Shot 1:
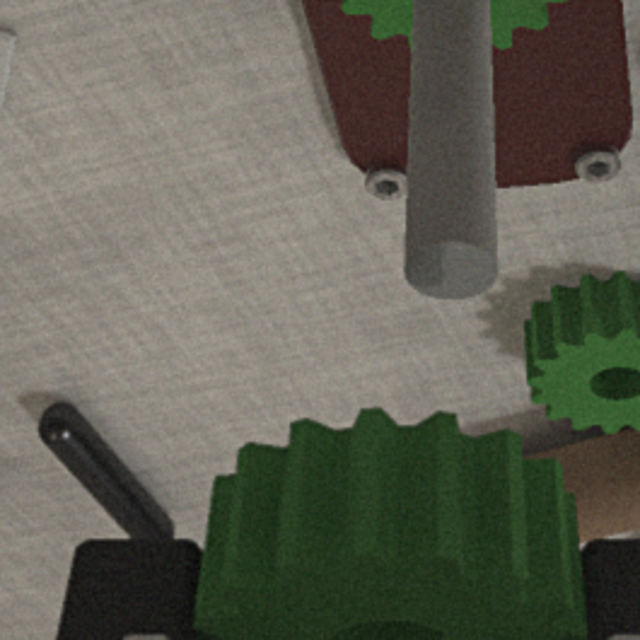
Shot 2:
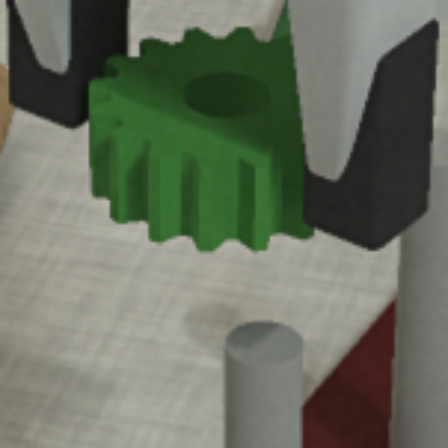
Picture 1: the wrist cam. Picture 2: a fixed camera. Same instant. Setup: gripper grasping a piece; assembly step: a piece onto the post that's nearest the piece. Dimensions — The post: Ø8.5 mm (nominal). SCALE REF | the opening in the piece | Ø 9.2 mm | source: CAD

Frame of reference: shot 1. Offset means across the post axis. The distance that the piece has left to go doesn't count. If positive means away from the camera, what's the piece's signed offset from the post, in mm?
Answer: +2 mm

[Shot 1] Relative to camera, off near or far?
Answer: Far
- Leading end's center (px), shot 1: (393, 506)
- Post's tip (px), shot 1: (451, 271)
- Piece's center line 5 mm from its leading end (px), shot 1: (391, 574)
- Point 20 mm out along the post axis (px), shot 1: (450, 497)
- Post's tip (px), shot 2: (264, 343)
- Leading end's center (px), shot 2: (224, 177)
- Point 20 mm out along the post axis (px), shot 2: (267, 185)
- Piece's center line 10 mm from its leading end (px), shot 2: (225, 95)
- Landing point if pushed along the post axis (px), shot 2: (222, 335)
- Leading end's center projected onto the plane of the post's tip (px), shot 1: (401, 281)

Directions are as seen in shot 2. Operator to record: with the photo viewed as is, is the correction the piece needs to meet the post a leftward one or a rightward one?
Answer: Rightward

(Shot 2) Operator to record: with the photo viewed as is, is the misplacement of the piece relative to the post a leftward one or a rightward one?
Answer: Leftward
